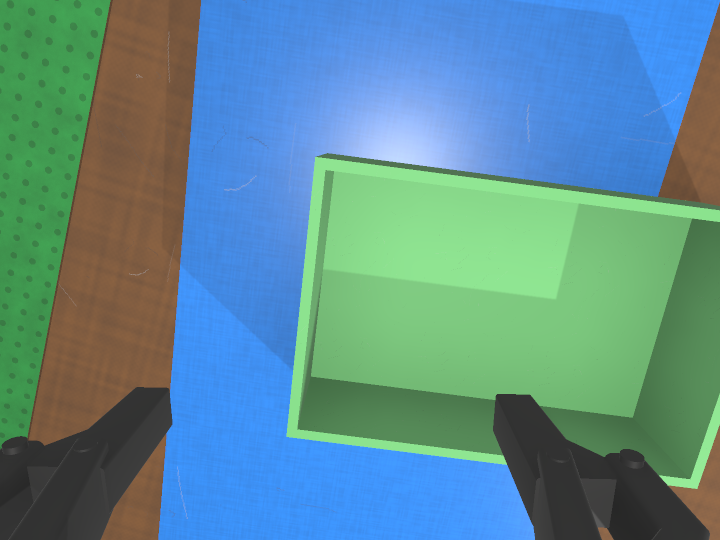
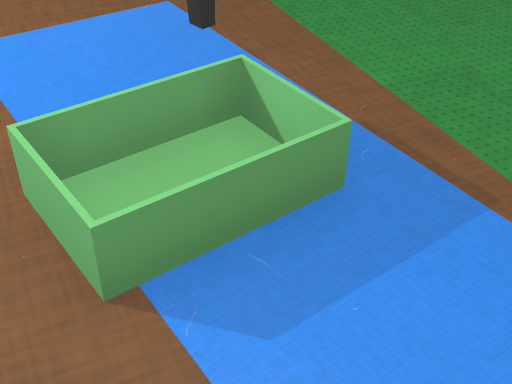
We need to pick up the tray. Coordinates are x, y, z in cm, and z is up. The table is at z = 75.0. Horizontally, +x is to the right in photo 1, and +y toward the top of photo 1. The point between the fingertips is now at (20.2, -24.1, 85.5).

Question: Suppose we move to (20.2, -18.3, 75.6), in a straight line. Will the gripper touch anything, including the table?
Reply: Yes.

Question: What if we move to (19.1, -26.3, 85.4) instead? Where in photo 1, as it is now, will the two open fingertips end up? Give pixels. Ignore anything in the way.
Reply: (142, 473) and (451, 480)

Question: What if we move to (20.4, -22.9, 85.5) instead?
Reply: (175, 365) and (506, 370)

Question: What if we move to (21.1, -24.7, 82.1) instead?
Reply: (238, 372) and (497, 376)

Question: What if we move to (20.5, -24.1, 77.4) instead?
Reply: (252, 310) and (458, 313)

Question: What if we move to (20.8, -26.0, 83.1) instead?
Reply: (223, 420) and (492, 426)

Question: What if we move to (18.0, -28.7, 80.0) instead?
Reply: (180, 439) and (398, 443)

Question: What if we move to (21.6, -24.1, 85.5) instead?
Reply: (224, 407) and (548, 413)
